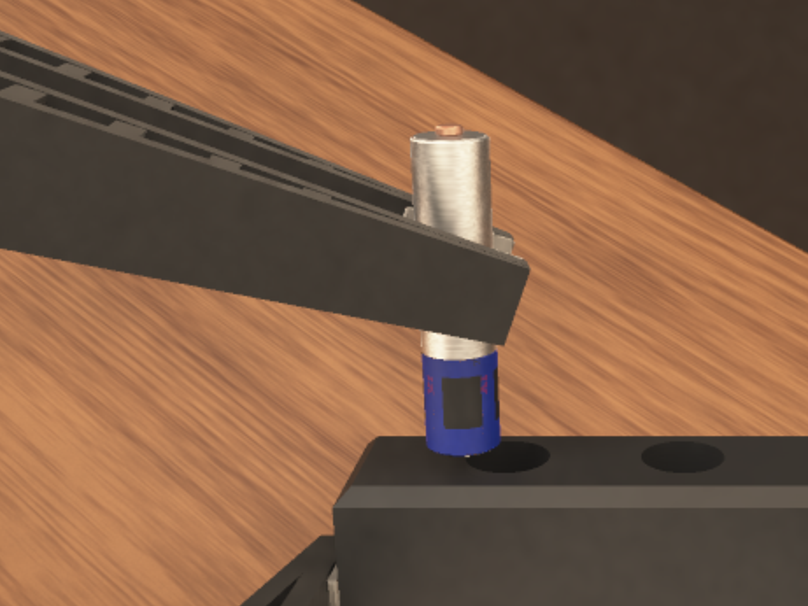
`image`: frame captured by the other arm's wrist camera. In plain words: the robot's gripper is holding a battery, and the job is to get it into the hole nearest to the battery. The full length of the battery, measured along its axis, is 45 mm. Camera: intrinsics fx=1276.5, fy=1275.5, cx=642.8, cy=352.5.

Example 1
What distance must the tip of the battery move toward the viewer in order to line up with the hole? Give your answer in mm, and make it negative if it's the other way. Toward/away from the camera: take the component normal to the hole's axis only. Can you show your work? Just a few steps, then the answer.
Leading end at [463, 443], hole at [508, 456]
Gap along the axis ≈ 2.5 mm
Pushed straight in, it lands at [464, 460]
Its miss has a component of 1.3 px toward the viewer
Scale that way ≈ 2.63 px/mm
Offset = 1.3 / 2.63 = 0.5 mm
So: -0.5
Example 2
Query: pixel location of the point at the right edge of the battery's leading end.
[499, 442]
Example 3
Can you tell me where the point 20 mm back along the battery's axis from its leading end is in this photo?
[457, 309]
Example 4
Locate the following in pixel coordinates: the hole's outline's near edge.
[509, 472]
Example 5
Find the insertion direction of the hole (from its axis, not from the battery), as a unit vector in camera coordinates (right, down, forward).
[0.00, 0.95, 0.30]
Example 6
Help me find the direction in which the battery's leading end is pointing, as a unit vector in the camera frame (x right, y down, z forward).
[0.00, 0.95, 0.30]
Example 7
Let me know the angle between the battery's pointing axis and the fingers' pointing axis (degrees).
69 degrees
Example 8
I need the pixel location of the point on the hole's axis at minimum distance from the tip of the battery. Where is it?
[507, 440]
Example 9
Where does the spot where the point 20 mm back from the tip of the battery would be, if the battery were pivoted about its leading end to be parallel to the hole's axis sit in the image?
[457, 309]
